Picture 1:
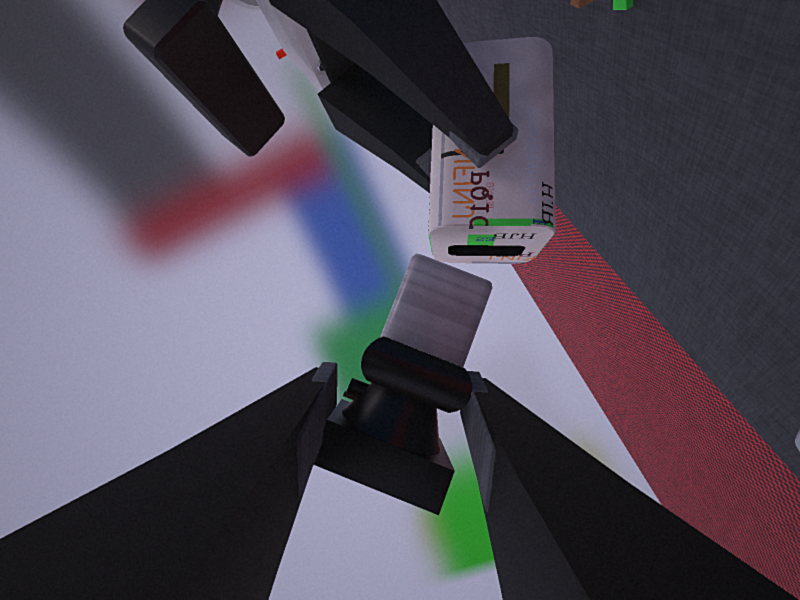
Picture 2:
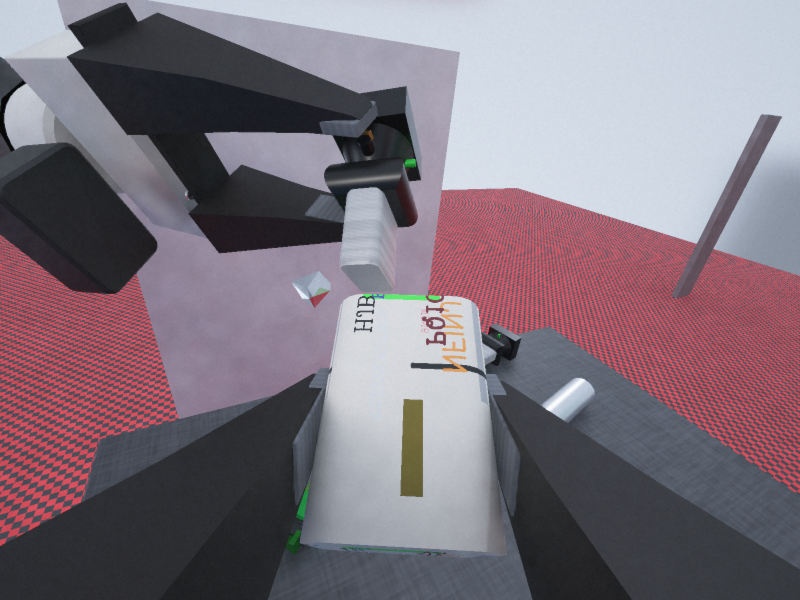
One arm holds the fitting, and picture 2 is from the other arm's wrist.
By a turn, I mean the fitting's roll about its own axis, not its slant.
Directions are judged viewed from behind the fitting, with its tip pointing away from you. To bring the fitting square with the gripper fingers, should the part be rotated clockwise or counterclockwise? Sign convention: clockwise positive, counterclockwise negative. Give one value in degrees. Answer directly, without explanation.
-2

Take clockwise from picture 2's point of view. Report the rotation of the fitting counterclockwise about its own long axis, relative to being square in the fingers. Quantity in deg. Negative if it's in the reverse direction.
2

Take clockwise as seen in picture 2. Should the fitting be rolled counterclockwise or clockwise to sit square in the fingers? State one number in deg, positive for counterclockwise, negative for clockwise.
-2

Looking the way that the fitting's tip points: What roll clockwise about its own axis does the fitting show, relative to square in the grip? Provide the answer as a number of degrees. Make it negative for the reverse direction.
2
